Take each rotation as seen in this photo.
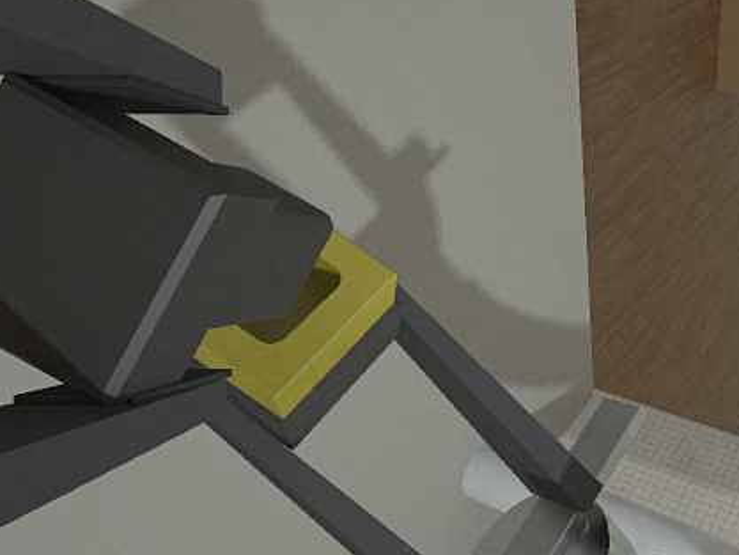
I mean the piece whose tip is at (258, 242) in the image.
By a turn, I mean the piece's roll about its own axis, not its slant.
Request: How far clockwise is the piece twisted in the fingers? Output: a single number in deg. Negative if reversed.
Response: +29
